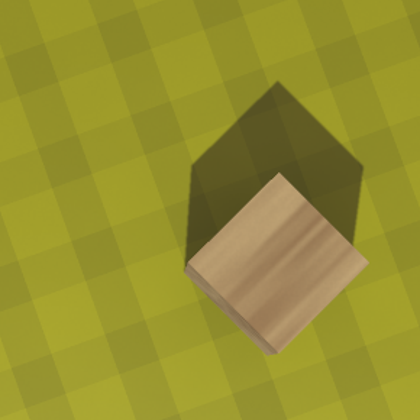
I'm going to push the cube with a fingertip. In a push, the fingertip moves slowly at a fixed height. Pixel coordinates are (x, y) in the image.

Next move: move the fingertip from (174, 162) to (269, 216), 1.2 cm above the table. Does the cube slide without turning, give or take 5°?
No
